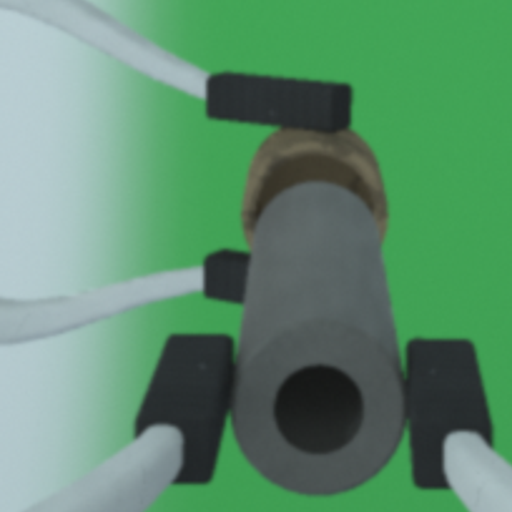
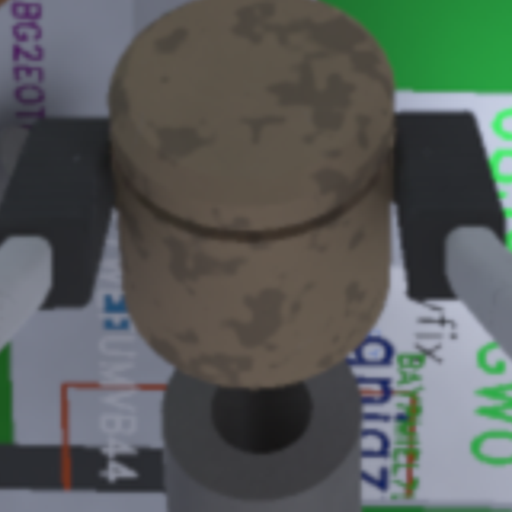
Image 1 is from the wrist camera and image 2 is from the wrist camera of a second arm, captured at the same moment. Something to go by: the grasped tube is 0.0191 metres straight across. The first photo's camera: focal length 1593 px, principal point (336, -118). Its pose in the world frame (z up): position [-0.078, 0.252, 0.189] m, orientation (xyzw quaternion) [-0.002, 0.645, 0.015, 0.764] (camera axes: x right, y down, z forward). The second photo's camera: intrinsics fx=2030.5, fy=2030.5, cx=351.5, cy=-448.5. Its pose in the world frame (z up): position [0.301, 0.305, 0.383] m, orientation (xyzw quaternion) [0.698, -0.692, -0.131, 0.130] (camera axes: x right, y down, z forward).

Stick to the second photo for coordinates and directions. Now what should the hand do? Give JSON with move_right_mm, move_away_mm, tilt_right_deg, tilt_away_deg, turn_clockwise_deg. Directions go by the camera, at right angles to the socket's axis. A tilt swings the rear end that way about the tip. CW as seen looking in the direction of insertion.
{"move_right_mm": -0.1, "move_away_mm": -0.2, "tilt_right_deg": 0, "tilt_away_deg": 0, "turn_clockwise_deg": 0}
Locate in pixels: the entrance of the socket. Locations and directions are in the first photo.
(314, 215)
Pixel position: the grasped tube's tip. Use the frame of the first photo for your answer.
(316, 244)
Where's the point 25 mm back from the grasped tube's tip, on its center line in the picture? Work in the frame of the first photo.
(317, 291)
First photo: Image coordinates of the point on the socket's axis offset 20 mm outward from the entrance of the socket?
(315, 246)
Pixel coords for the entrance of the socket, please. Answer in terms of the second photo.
(256, 270)
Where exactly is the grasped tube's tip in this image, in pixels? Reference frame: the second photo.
(261, 408)
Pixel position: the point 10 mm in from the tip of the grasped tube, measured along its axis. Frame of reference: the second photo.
(263, 472)
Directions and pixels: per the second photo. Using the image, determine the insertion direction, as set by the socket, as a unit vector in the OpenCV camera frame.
[0.01, -0.85, -0.53]
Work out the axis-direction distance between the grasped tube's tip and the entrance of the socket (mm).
19.9
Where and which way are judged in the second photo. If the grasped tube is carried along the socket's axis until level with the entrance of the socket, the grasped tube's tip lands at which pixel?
(258, 268)
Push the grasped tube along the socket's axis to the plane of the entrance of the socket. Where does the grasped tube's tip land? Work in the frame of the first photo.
(315, 214)
